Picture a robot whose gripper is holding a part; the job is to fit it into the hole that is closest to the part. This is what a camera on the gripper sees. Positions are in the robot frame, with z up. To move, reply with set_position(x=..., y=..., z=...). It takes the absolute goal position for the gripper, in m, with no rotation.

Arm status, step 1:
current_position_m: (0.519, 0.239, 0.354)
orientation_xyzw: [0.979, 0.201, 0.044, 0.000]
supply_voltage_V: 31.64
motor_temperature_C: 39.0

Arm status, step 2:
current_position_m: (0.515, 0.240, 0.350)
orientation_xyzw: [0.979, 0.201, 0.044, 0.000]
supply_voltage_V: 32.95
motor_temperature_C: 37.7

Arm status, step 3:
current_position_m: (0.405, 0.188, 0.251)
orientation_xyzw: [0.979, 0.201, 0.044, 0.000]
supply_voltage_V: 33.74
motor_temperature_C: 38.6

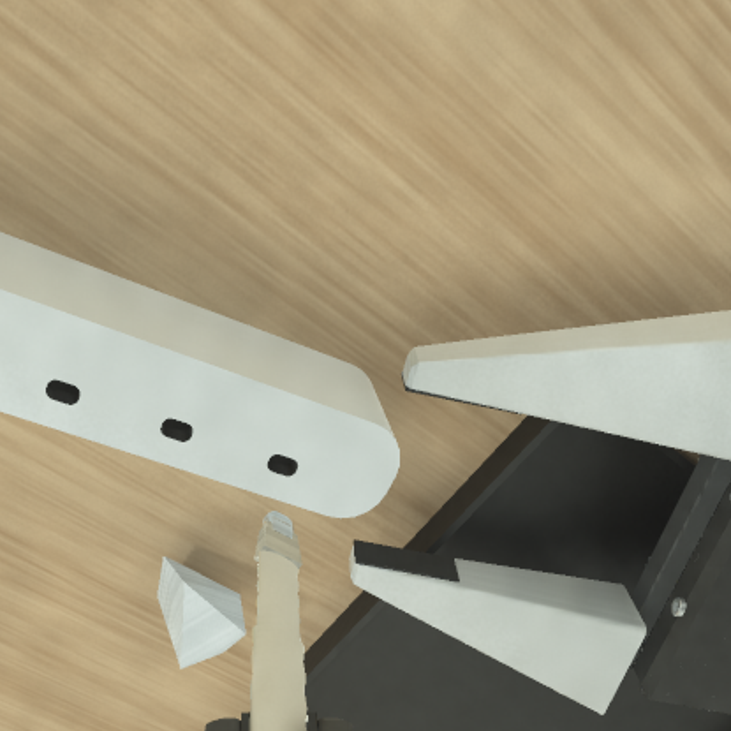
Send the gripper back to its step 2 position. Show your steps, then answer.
Now at (0.405, 0.188, 0.251)
Move by (0.110, 0.052, 0.099)
x: 0.405 + 0.110 = 0.515
y: 0.188 + 0.052 = 0.240
z: 0.251 + 0.099 = 0.350
=> set_position(x=0.515, y=0.240, z=0.350)
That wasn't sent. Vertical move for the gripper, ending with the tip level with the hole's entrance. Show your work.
Now at (0.405, 0.188, 0.251)
Move by (0.000, 0.000, -0.023)
x: 0.405 + 0.000 = 0.405
y: 0.188 + 0.000 = 0.188
z: 0.251 - 0.023 = 0.228
=> set_position(x=0.405, y=0.188, z=0.228)
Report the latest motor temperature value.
38.6 C
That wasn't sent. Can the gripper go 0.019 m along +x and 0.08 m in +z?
set_position(x=0.424, y=0.188, z=0.331)
